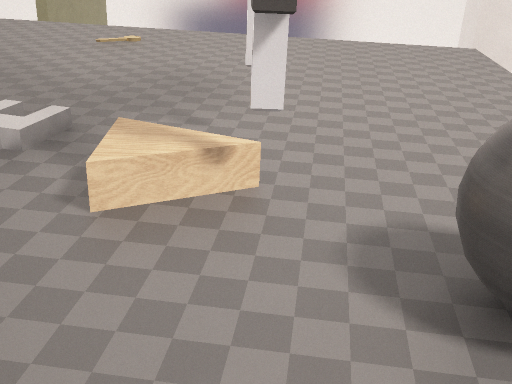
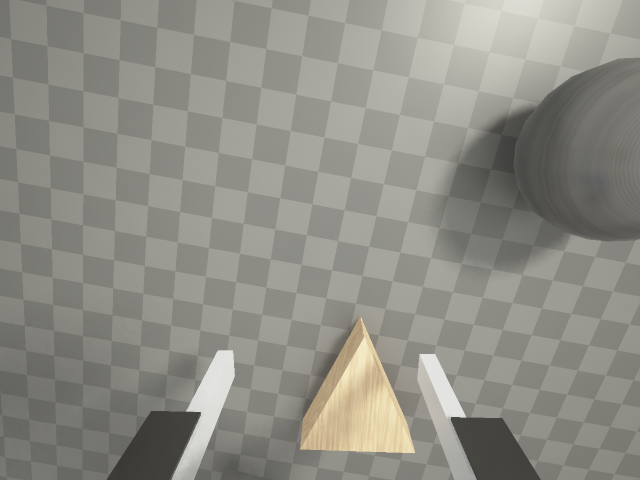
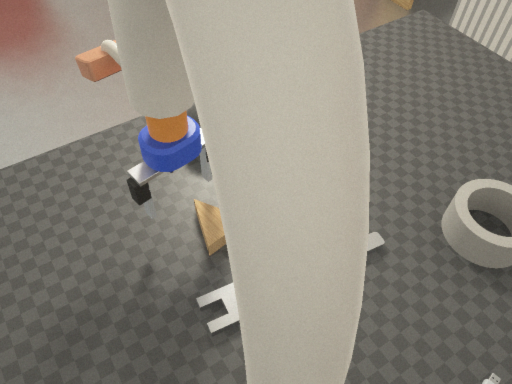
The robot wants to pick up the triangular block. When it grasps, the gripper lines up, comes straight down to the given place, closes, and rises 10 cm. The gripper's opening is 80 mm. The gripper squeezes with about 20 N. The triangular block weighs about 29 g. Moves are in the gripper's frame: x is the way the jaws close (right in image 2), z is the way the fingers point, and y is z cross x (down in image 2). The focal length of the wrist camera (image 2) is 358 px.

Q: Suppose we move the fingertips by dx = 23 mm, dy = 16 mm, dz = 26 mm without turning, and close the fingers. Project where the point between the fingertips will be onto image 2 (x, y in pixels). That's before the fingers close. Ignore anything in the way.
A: [369, 359]

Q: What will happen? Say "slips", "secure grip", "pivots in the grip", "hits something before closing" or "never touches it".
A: secure grip

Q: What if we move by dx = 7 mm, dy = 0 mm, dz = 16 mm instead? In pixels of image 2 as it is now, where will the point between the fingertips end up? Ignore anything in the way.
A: [340, 343]

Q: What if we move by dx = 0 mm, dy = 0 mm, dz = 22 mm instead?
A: [326, 336]

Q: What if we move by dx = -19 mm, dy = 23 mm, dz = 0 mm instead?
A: [284, 406]

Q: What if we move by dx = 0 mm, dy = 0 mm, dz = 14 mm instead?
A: [325, 345]
